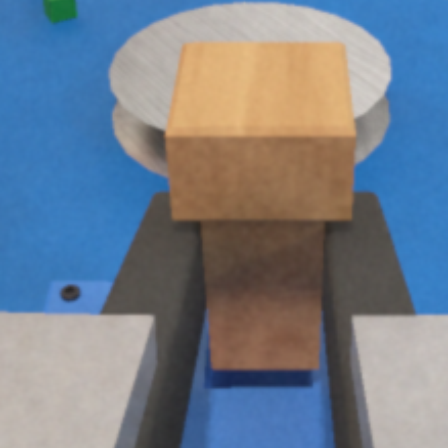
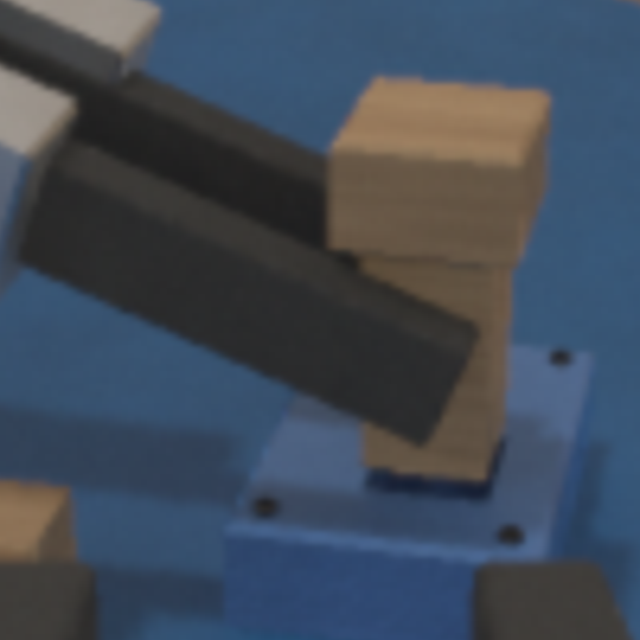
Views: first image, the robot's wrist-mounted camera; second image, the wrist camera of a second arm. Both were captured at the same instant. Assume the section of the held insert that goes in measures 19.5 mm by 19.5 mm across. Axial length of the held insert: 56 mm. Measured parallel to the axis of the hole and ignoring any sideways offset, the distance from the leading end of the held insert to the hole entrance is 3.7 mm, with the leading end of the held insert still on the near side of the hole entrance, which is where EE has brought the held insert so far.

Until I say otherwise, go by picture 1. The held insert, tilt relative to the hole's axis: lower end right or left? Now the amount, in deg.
0 degrees
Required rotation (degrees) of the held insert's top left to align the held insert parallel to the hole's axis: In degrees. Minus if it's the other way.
0
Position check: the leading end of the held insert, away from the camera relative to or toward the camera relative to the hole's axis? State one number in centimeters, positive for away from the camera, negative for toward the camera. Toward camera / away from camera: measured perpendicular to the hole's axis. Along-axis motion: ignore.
0.0
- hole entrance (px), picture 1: (258, 348)
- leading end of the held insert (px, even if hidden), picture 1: (266, 335)
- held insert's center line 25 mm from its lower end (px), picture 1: (264, 234)
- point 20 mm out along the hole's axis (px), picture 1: (256, 272)
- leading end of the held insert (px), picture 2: (434, 448)
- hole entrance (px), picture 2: (435, 463)
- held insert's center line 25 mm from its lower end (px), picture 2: (438, 306)
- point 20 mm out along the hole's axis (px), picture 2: (439, 353)
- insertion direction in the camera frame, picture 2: [0.00, 0.84, 0.54]
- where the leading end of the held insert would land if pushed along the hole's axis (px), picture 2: (434, 468)
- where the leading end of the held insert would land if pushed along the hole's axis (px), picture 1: (266, 348)
